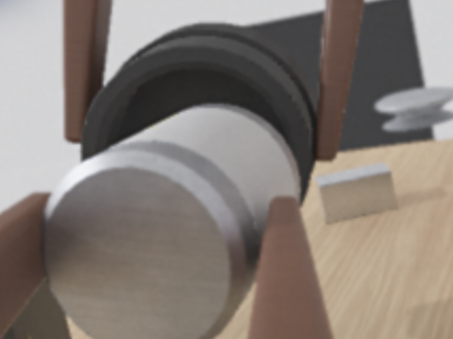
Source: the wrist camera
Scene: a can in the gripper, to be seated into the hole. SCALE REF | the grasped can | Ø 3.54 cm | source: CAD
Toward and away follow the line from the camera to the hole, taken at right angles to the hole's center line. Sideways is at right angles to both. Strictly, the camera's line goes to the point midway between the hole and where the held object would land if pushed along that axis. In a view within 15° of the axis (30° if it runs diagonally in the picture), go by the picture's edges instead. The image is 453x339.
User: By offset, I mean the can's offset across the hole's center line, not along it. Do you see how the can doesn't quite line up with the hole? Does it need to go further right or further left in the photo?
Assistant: It needs to go further left.
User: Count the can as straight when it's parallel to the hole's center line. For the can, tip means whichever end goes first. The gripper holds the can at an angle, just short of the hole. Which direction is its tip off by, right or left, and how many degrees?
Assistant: Right, 11 degrees
